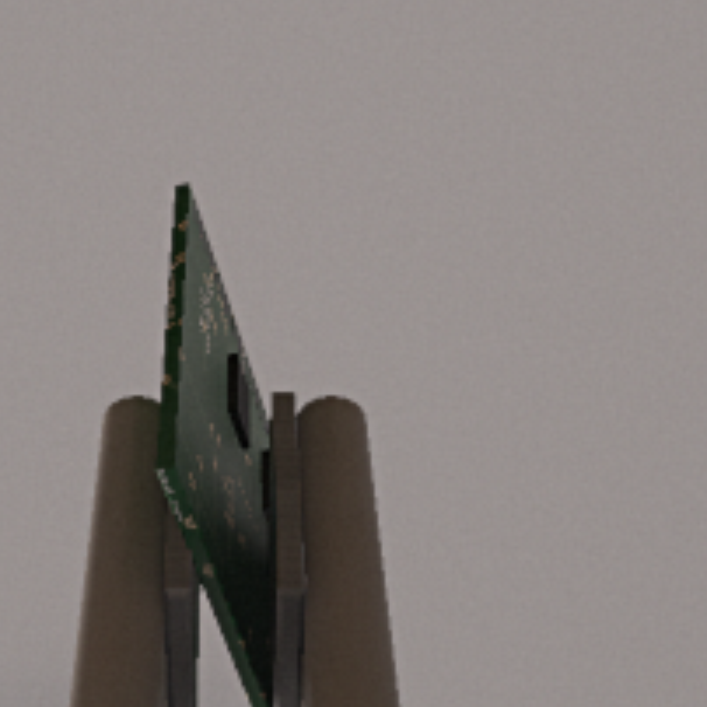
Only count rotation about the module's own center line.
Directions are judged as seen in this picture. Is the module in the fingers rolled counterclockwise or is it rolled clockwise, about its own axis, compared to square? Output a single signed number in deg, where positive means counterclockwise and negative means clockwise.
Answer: 15
